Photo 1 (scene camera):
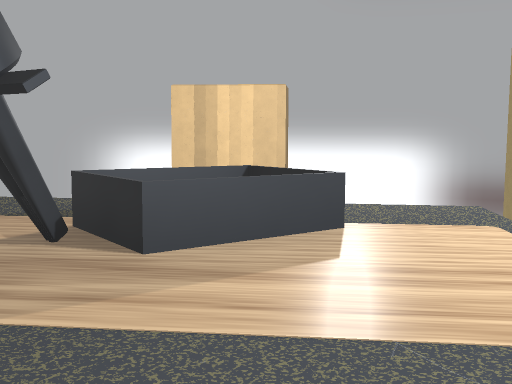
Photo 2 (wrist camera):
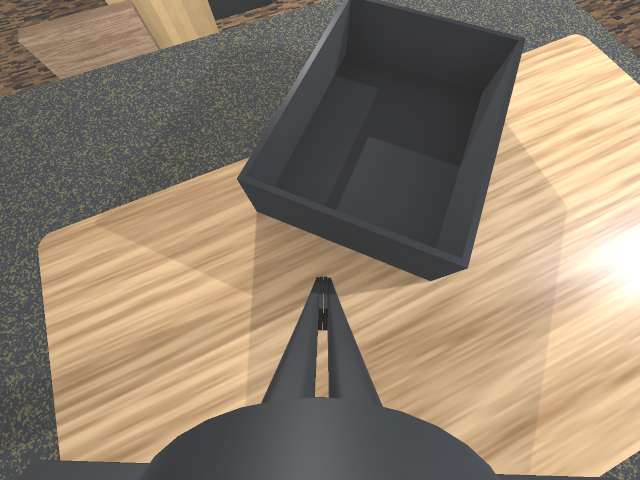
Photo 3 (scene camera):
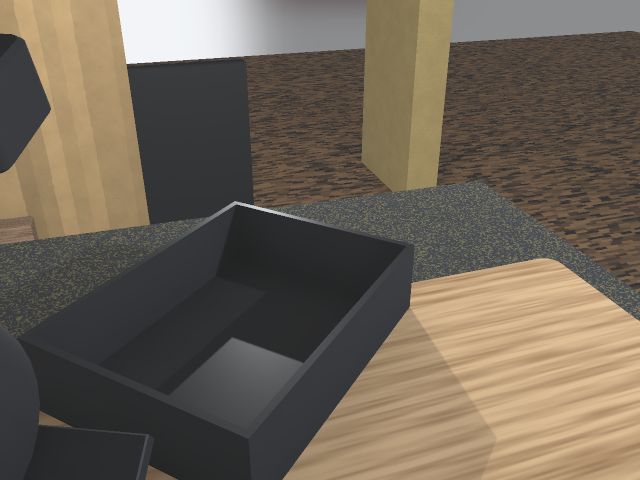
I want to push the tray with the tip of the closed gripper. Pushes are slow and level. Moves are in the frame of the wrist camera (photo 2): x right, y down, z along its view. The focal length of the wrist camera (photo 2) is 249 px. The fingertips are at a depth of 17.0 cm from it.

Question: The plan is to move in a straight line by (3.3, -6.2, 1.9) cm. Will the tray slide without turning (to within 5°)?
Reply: Yes.
